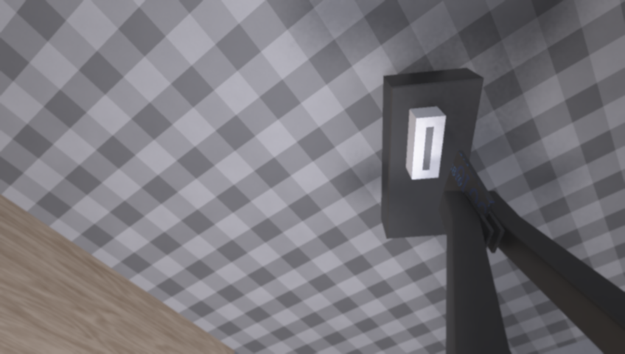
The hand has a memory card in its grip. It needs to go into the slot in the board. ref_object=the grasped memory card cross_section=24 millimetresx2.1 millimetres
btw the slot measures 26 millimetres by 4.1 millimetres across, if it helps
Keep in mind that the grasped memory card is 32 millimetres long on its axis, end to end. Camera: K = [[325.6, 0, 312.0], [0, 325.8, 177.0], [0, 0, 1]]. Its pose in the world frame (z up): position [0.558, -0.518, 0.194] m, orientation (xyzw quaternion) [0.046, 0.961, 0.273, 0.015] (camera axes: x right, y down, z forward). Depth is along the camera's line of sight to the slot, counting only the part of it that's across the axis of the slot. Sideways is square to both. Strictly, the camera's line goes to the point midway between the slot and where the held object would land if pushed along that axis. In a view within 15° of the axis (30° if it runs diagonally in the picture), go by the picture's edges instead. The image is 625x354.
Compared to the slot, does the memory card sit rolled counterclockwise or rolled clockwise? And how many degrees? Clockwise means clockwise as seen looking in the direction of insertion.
Clockwise, 6 deg

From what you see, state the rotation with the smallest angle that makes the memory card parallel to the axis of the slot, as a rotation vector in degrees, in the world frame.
[10, 1, 0]

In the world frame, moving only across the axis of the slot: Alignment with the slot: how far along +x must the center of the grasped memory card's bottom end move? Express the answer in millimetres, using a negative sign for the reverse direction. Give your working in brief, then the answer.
Move right ≈ -3.7 mm, along [-0.84, -0.55, 0.00]
Move to the far side ≈ 0.0 mm, along [-0.55, 0.84, 0.00]
x: -3.7 × -0.84 + 0.0 × -0.55 = 3.1 mm
So: 3.1

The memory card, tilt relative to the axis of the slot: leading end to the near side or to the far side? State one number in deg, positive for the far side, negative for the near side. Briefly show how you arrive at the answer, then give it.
If it were straight, the memory card would be seen about 38° from end-on
It's seen about 46° from end-on
Its tail end leans 46 - 38 = 8° to the far side, so its leading end points to the near side
So: -8

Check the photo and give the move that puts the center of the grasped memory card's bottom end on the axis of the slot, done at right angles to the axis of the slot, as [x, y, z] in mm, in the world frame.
[3.1, 2.0, 0.0]
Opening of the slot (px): x=427, y=149
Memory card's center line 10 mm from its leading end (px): x=460, y=185
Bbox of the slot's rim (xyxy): [422, 126, 434, 170]
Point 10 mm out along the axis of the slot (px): x=433, y=158
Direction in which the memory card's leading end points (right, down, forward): [-0.03, -0.66, 0.75]
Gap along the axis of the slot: 26.5 mm
